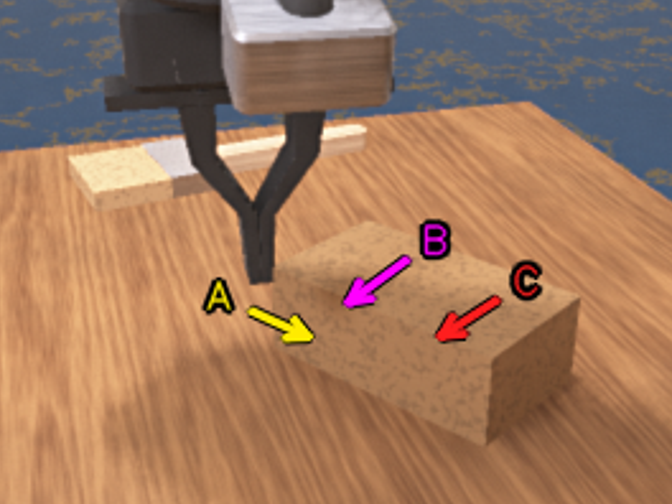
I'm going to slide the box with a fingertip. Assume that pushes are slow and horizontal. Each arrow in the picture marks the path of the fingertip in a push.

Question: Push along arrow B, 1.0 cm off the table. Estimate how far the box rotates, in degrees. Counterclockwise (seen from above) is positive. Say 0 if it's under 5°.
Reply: 24
